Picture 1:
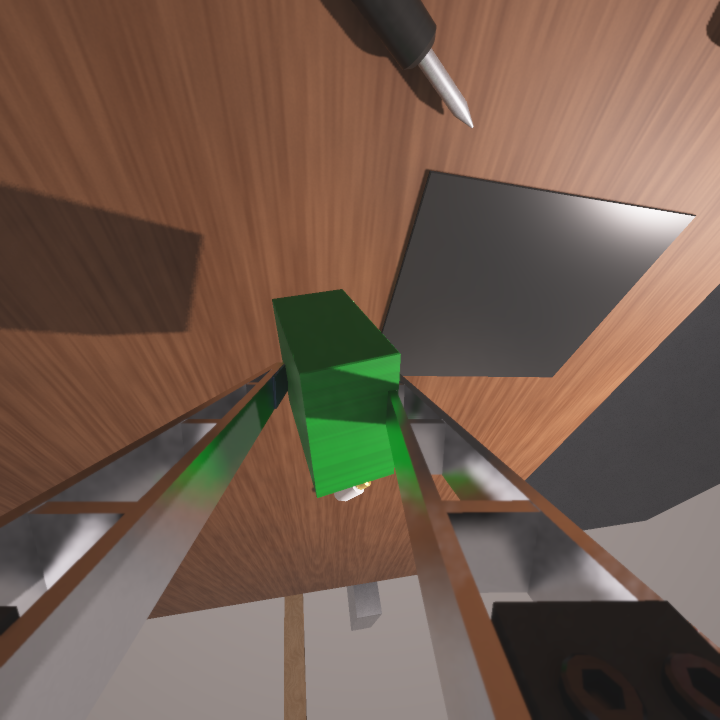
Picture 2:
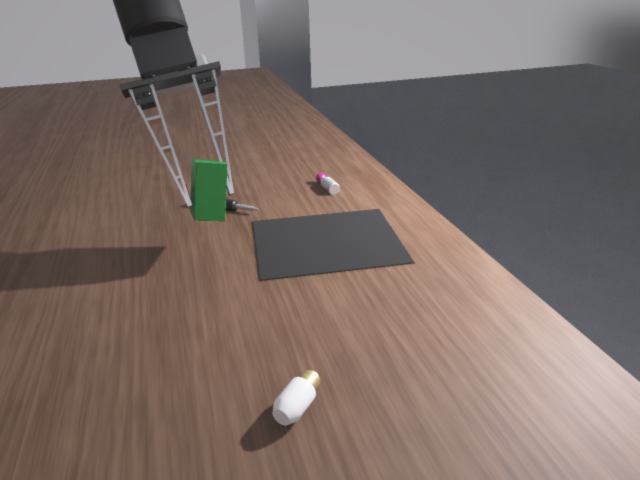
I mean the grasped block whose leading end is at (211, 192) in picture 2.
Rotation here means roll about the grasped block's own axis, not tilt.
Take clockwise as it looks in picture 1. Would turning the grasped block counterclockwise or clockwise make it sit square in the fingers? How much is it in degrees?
Clockwise, 19.1 deg
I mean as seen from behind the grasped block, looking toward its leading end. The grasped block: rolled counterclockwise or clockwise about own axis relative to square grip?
Counterclockwise
